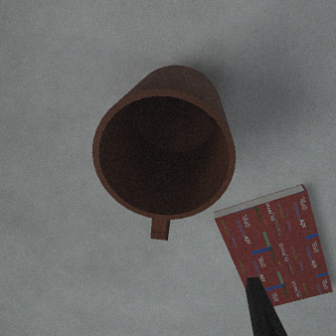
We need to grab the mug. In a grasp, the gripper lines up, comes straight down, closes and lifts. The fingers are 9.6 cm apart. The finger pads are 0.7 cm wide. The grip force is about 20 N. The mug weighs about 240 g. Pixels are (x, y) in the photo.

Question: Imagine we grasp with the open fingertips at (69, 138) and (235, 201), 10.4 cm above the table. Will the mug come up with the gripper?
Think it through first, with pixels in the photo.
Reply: Way in: clear.
Between the pads: nothing. They close 0.3 cm short of it.
Answer: No
